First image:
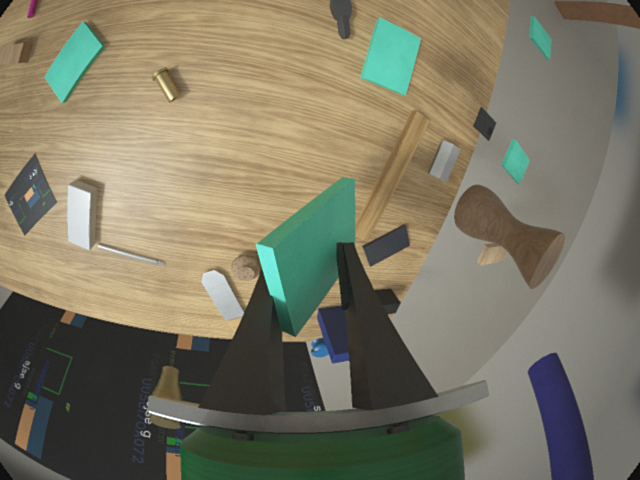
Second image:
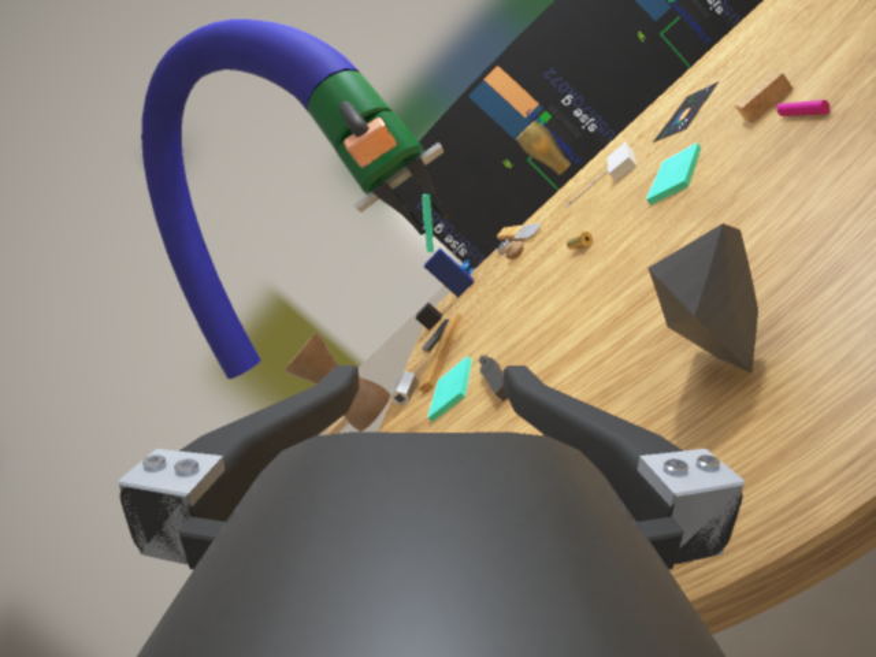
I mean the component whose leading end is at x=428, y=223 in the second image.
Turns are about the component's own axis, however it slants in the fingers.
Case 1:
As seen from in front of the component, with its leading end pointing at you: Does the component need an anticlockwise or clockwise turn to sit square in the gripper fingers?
Anticlockwise
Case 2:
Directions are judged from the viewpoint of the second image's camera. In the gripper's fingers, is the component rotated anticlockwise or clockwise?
Clockwise
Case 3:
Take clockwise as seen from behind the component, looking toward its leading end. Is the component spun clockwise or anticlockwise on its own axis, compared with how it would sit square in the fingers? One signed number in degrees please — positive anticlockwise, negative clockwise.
32
